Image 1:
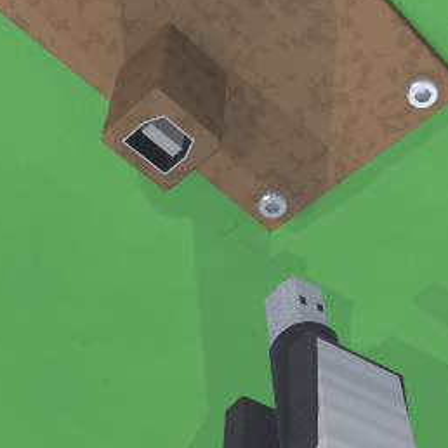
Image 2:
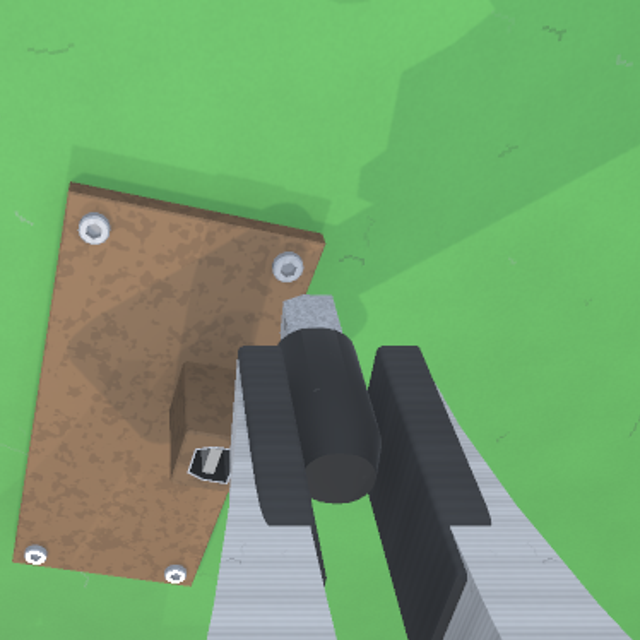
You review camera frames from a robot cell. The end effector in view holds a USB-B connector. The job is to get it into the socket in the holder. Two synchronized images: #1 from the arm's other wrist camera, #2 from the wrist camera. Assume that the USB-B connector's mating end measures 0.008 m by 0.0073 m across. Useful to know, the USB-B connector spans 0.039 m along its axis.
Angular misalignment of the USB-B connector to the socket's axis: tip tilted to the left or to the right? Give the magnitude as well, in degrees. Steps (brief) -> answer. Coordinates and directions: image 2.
Tip at (305, 317)
30 mm back along its center line: (329, 433)
If it were straight, that would be at (339, 447)
The difference has a component of 9.1 px to the left
At about 8.11 px/mm, that's 9.1 / 8.11 = 1.1 mm
Its back end leans asin(1.1 / 30) = 2° that way, so its tip points to the right
So: Right, 2°
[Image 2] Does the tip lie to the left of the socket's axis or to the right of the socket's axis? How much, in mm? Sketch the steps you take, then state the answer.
Tip at (305, 317), socket at (212, 464)
Gap along the axis ≈ 2.3 mm
Pushed straight in, it lands at (303, 309)
Its miss has a component of 111.7 px to the right
Scale that way ≈ 5.85 px/mm
Offset = 111.7 / 5.85 = 19.1 mm
So: Right, 19.1 mm
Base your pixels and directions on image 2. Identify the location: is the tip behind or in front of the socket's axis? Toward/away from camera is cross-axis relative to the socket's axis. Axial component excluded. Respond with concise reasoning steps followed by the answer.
Image 2: tip at (305, 317), socket at (212, 464)
Image 1: tip at (295, 294), socket at (161, 143)
Let g be the gap along the axis, d the offset away from image 2's camera, and s the offset to the right in image 2
s ≈ 19.1 mm
In image 2 it looks -21.8 mm out along the axis: 0.69 g + 0.72 d - 0.07 s = -21.8
In image 1 it looks 26.8 mm across the axis (right is positive): -0.98 d - 0.19 s = 26.8
Solving: g = 2.7 mm, d = -31.1 mm
So: In front
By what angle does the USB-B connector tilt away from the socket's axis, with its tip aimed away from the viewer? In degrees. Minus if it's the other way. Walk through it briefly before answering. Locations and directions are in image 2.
Tip at (305, 317)
30 mm back along its center line: (329, 433)
If it were straight, that would be at (339, 447)
The difference has a component of 14.0 px toward the viewer
At about 5.81 px/mm, that's 14.0 / 5.81 = 2.4 mm
Its back end leans asin(2.4 / 30) = 5° that way, so its tip points away from the viewer
So: 5
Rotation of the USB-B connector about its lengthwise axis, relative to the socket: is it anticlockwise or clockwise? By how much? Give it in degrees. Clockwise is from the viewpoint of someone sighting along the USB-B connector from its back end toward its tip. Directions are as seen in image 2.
Anticlockwise, 12°
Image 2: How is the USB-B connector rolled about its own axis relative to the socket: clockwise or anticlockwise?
Anticlockwise
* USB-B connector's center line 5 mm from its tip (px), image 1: (298, 314)
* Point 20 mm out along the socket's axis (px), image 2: (218, 547)
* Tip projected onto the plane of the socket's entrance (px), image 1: (294, 285)
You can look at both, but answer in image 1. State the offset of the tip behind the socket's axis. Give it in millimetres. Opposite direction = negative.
28.2
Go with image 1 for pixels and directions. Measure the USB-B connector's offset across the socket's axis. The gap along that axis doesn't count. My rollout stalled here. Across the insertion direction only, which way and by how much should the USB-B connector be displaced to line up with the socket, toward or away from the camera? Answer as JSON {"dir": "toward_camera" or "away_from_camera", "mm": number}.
{"dir": "toward_camera", "mm": 28.2}
